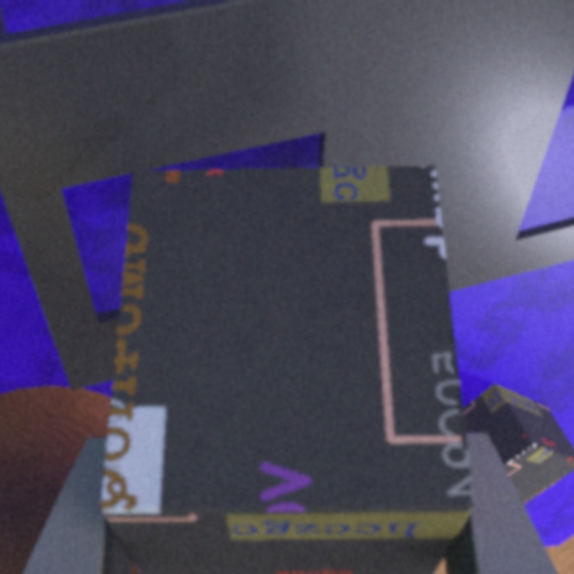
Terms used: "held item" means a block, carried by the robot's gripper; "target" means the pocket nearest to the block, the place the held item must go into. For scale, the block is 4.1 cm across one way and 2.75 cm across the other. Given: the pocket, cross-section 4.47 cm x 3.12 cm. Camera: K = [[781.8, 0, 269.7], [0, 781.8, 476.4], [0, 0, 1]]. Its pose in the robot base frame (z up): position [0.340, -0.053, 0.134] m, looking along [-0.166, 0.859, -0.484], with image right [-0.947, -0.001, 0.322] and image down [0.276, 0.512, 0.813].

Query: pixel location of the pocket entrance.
(204, 234)

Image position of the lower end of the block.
(284, 234)

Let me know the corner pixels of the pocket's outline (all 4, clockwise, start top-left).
(61, 188), (326, 131), (316, 269), (98, 323)

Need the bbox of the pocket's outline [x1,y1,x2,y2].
[61, 131, 326, 323]

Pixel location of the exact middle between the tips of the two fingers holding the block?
(286, 450)

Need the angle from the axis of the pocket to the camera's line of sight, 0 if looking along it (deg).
43°

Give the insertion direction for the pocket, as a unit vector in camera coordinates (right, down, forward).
[-0.32, -0.81, 0.48]

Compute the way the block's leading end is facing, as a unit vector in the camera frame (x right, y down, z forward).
[0.00, -0.91, 0.41]

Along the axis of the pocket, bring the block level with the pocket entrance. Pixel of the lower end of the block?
(242, 151)

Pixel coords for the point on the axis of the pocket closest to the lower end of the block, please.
(239, 316)

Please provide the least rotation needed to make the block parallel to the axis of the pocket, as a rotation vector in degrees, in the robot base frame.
[7, -19, 0]

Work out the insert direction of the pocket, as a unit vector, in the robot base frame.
[0.00, 0.00, -1.00]

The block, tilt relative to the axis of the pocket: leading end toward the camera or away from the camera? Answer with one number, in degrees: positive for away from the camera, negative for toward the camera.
-1

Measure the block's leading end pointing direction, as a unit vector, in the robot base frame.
[-0.32, -0.12, -0.94]

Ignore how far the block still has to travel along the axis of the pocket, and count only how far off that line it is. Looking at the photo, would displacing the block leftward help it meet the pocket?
Yes

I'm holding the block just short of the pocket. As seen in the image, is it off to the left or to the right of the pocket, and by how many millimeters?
To the right, 11.8 mm

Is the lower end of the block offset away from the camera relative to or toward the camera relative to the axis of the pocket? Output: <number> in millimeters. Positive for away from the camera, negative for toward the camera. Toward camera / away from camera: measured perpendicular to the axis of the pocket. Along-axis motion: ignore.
-12.3

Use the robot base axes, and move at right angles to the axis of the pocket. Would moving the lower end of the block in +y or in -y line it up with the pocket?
+y

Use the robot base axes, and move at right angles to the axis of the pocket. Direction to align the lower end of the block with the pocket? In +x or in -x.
+x

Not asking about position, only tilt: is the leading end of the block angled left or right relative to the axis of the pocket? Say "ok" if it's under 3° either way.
right

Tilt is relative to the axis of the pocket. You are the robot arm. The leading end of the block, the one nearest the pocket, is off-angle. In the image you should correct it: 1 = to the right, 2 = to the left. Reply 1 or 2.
2

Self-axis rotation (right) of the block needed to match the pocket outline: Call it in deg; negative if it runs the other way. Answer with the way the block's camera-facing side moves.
+3
